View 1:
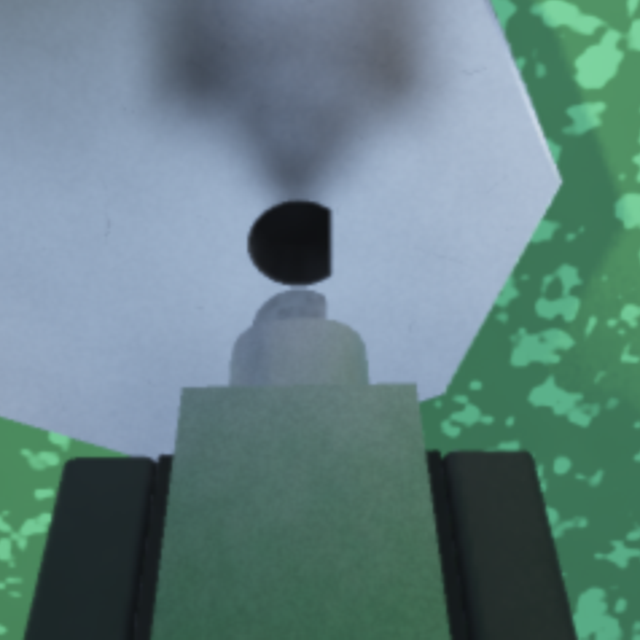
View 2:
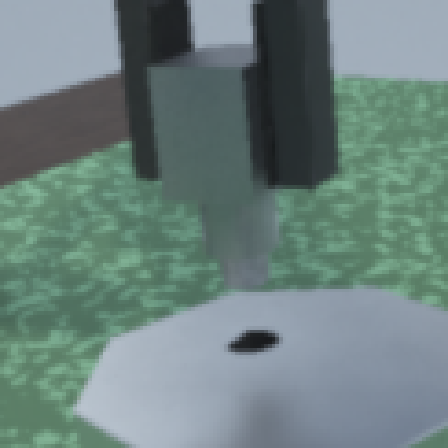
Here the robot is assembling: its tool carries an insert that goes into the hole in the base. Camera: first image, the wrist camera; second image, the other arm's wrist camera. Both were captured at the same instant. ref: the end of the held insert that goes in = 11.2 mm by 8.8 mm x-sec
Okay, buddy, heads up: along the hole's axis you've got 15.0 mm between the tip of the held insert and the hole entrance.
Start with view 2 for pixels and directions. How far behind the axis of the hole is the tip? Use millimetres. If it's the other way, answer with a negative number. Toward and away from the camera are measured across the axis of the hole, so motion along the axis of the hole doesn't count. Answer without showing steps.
0

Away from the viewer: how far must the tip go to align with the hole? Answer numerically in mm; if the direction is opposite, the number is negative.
0

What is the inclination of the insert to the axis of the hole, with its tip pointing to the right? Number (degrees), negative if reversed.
0

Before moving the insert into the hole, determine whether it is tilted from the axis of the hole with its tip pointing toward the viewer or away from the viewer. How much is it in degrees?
0 degrees

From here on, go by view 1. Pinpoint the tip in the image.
[298, 325]

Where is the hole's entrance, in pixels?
[298, 243]

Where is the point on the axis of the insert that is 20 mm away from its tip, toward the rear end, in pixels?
[299, 467]

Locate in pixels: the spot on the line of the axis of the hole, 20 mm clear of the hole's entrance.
[299, 357]

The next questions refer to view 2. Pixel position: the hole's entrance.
[251, 341]

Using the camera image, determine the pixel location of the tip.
[245, 280]

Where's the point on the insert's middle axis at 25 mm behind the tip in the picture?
[235, 173]

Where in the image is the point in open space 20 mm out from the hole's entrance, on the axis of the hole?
[243, 259]

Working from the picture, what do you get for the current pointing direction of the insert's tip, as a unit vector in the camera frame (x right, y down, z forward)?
[0.08, 0.91, 0.40]

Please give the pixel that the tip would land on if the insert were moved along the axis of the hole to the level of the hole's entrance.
[251, 341]

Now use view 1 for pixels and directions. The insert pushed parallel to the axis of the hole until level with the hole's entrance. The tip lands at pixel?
[298, 243]

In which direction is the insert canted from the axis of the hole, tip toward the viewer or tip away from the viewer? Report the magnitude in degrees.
0 degrees
